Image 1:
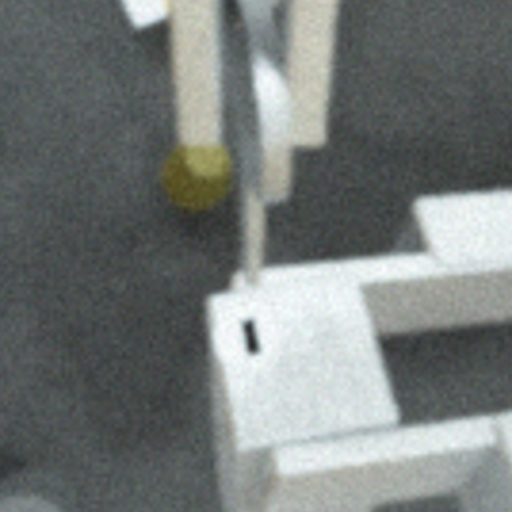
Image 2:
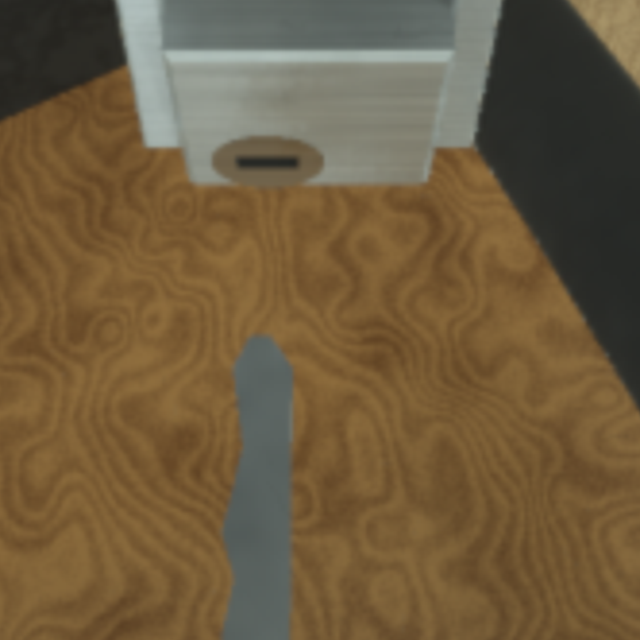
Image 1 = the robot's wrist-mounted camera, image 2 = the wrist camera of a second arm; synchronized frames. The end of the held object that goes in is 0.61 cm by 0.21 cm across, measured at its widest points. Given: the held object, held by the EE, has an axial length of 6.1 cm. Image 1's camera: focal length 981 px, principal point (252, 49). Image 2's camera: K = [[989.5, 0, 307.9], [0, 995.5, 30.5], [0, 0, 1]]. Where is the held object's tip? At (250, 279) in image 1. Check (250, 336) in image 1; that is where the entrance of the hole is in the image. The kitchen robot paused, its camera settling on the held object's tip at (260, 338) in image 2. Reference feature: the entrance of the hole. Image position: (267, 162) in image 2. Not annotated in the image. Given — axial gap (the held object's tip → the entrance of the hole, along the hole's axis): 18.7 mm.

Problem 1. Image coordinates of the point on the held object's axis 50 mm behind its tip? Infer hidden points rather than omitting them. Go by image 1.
(252, 64)
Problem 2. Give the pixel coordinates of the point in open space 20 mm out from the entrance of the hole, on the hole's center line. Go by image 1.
(251, 277)
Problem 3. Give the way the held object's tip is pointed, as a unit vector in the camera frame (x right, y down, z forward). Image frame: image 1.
[-0.01, 0.67, 0.74]
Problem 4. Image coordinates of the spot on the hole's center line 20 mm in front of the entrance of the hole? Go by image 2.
(262, 351)
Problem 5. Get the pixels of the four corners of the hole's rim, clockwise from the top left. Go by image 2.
(235, 156), (299, 156), (299, 168), (236, 168)
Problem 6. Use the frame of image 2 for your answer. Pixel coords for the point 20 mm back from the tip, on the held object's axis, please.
(254, 575)
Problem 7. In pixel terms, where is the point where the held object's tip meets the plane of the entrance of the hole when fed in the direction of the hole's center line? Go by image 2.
(265, 162)
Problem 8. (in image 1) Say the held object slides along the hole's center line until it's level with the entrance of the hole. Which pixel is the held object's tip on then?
(250, 335)
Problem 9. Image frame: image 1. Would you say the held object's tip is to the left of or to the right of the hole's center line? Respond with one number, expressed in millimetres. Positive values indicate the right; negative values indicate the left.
-0.1
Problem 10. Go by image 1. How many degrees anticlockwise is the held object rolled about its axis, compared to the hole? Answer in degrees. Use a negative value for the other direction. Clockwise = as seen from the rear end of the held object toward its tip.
0.0
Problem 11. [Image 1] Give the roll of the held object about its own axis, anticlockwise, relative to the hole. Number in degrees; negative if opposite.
0.0
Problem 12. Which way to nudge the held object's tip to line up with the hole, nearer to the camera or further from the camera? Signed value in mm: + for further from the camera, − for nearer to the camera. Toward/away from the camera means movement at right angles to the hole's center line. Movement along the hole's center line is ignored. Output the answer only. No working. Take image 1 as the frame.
-0.2
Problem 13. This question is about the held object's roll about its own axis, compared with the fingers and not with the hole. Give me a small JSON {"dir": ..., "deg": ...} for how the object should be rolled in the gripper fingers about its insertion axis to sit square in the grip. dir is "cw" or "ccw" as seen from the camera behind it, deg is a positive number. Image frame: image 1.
{"dir": "cw", "deg": 11.3}
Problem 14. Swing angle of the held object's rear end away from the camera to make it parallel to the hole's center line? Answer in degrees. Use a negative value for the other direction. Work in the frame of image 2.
0.1
